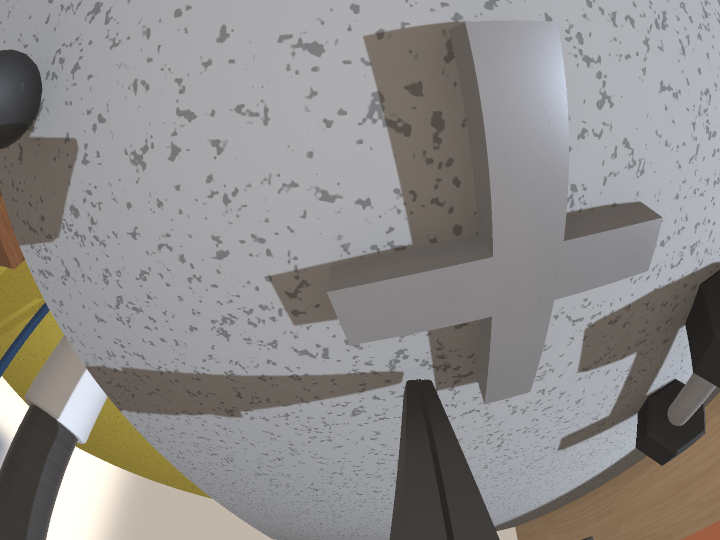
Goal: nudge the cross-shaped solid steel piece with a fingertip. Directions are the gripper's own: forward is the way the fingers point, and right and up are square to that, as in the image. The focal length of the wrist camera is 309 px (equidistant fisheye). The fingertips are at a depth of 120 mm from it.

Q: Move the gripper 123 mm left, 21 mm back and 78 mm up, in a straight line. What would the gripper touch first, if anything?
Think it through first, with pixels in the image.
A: Path of the gripper's tip: [417, 384] to [38, 248]
Height above the table: 6 mm to 27 mm
Nothing is in the way.
Answer: Nothing
